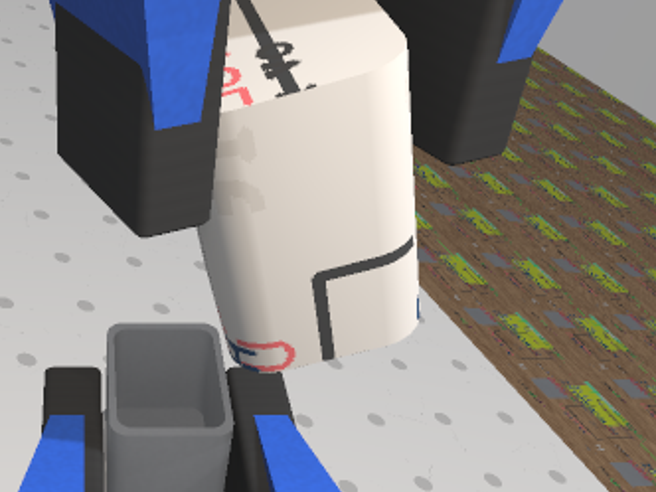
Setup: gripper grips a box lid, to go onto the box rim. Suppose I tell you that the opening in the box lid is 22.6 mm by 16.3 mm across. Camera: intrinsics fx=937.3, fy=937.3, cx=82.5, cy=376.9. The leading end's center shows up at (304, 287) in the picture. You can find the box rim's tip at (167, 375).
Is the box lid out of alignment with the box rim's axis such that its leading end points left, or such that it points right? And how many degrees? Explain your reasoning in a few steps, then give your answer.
Leading end at (304, 287)
30 mm back along its center line: (268, 44)
If it were straight, that would be at (354, 35)
The difference has a component of 84.0 px left
At about 10.6 px/mm, that's 84.0 / 10.6 = 7.9 mm
Its tail end leans asin(7.9 / 30) = 15° that way, so its leading end points right
Answer: Right, 15°

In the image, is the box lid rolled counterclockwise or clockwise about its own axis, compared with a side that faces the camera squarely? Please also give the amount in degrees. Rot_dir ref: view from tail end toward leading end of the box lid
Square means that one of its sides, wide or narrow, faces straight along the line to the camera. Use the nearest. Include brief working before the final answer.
Across its leading end, its midline runs from (216, 309) to (393, 264)
Square to the camera, that would run from (215, 301) to (396, 272)
So it's rolled about 8° counterclockwise
Answer: Counterclockwise, 8°

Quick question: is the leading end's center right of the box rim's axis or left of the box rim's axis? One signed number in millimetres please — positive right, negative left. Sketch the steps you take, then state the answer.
Leading end at (304, 287), box rim at (167, 375)
Gap along the axis ≈ 15.5 mm
Pushed straight on, it lands at (284, 384)
Its miss has a component of 117.6 px right
Scale that way ≈ 7.84 px/mm
Offset = 117.6 / 7.84 = 15.0 mm
Answer: +15.0

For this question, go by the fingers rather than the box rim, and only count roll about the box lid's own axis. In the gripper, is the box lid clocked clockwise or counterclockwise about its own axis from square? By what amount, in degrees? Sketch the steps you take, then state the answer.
Across its leading end, its midline runs from (216, 309) to (393, 264)
Square in the fingers, that would run from (228, 327) to (377, 248)
So it's rolled about 22° clockwise
Answer: Clockwise, 22°

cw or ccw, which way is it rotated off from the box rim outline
ccw

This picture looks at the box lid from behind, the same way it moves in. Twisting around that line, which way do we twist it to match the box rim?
Clockwise.
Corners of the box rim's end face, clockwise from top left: (106, 322), (217, 322), (236, 435), (109, 435)
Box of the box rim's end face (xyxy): [106, 322, 236, 435]
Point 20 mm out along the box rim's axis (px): (177, 247)
